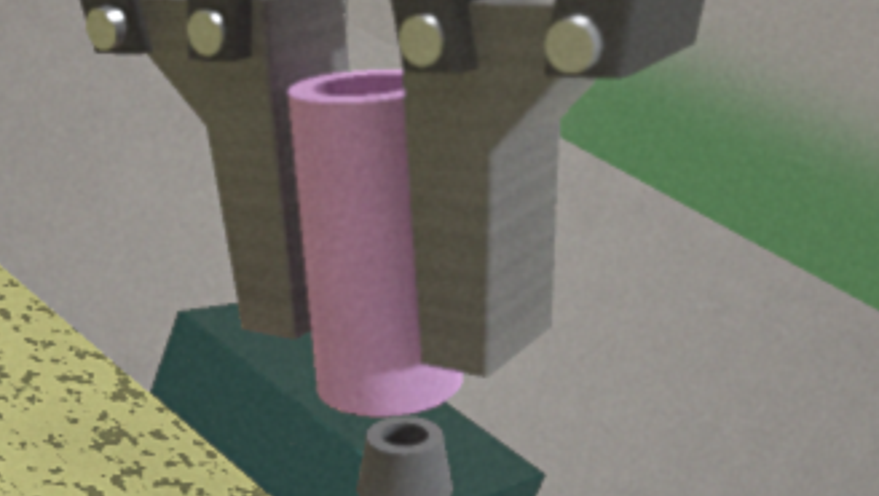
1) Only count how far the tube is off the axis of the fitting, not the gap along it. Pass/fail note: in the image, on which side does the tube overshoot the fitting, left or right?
Left

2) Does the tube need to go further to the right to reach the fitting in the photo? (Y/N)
Y

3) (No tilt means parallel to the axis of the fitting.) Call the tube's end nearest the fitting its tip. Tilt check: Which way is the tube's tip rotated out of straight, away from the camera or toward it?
The tip is rotated 2° toward the camera.

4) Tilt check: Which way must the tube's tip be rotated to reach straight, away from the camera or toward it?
The tip must be rotated 2° away from the camera.

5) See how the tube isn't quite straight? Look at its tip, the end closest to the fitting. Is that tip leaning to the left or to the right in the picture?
Right

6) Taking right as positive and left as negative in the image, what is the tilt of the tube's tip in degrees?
4°
